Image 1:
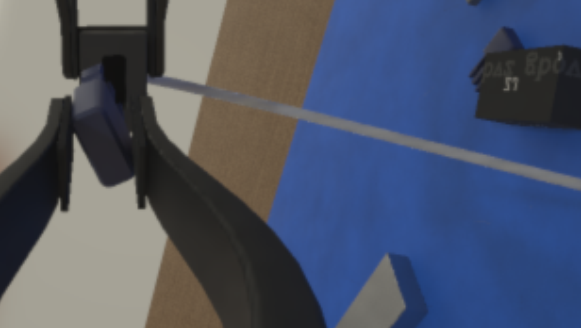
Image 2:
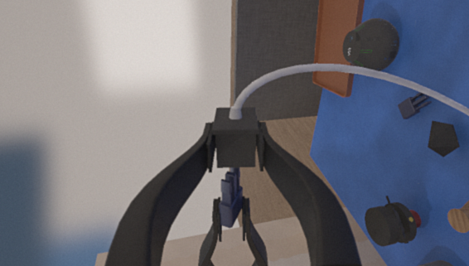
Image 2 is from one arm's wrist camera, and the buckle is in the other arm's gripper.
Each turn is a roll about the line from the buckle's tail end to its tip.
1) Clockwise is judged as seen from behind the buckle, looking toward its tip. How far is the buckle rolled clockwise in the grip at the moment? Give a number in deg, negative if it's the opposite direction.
-24
